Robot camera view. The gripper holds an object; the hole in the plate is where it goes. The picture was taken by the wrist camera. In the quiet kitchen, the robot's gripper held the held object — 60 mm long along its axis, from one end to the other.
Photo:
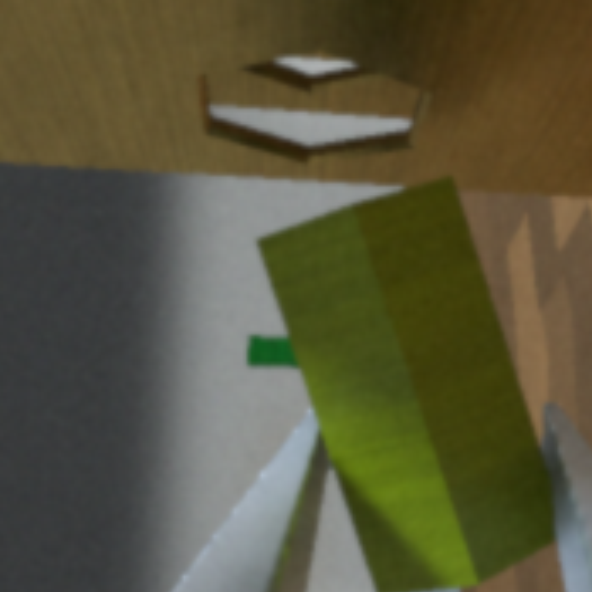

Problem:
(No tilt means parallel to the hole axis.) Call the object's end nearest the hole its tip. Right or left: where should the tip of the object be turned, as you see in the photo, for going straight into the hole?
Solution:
right
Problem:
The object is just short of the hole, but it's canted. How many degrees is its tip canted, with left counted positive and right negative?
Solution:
+20°
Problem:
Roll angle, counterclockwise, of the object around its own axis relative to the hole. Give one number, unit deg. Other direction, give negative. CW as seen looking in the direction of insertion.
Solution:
9
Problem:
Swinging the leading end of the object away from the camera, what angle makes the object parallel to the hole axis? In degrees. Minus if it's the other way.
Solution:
16
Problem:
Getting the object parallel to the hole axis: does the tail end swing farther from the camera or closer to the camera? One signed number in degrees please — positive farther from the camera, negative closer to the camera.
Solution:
-16
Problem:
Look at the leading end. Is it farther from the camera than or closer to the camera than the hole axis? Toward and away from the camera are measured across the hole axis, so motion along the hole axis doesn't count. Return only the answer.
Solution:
Farther
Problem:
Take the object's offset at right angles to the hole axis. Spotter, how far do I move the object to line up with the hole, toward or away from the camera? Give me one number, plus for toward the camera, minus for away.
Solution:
+3 mm
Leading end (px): (356, 210)
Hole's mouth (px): (313, 114)
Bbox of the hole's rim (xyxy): [203, 58, 423, 160]
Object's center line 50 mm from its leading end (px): (450, 493)
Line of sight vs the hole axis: 64°
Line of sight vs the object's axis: 86°
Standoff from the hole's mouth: 15 mm
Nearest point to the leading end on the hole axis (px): (310, 203)
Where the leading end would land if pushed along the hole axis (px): (357, 124)
